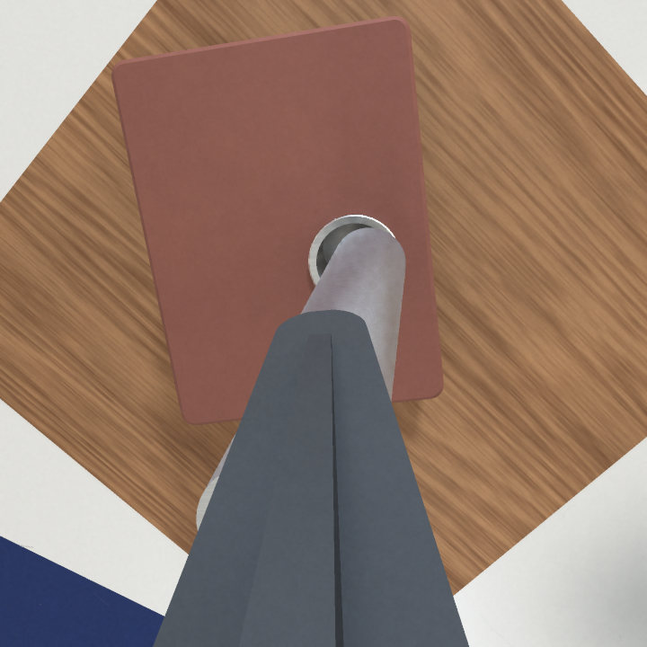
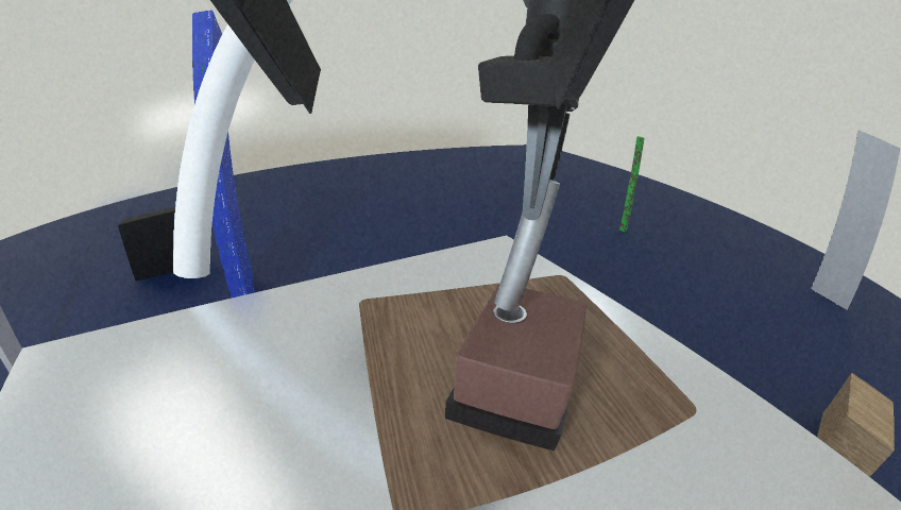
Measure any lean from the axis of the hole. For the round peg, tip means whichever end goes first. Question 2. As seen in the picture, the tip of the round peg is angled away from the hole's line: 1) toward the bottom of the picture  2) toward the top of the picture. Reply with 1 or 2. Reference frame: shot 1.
2

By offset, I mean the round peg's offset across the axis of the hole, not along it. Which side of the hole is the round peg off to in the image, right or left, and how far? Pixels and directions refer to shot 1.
Right, 3.9 mm

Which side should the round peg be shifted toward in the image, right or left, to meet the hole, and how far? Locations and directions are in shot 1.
Left, 3.9 mm

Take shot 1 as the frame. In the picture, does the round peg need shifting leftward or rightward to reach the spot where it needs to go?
It needs shifting leftward.

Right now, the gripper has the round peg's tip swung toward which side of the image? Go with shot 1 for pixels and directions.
Right

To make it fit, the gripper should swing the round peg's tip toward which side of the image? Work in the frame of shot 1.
Left

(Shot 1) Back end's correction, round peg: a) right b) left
a
